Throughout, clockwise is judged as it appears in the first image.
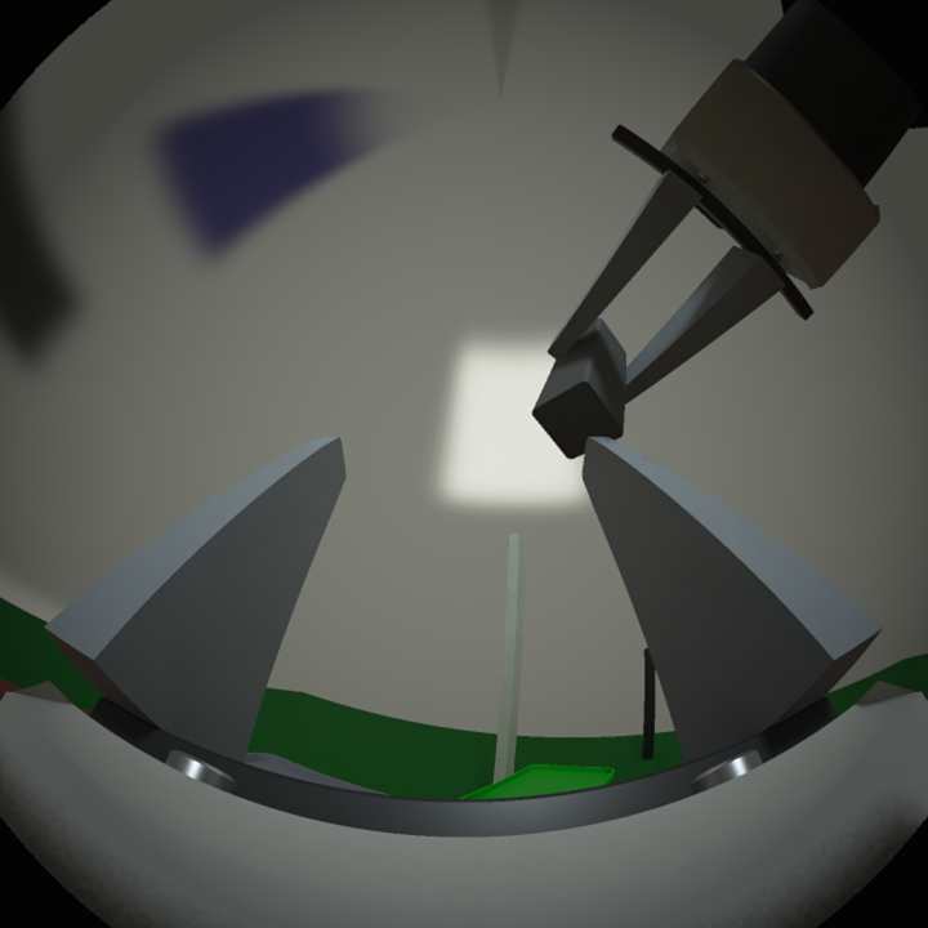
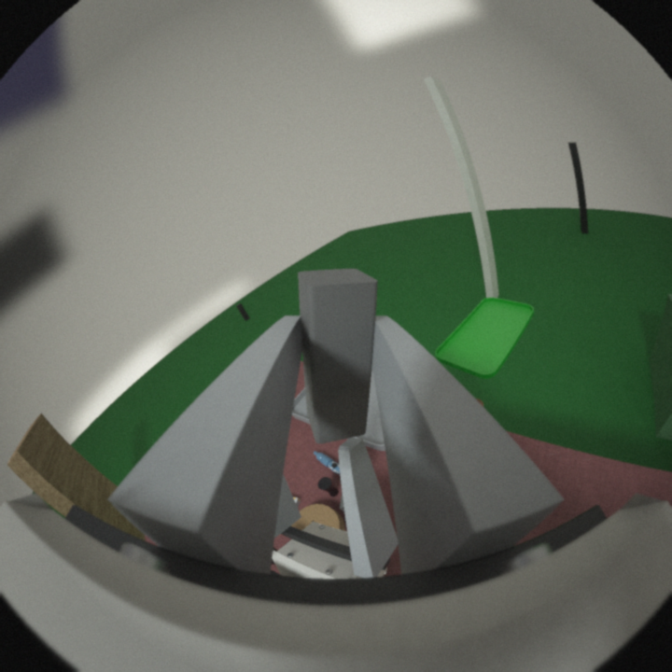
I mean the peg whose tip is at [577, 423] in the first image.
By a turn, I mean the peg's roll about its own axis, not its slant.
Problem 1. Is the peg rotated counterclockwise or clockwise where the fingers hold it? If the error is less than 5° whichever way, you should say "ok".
Clockwise
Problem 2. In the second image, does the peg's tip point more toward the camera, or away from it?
Away
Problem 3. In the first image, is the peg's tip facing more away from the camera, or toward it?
Toward
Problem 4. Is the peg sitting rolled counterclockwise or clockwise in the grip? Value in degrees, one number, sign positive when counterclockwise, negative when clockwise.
-16
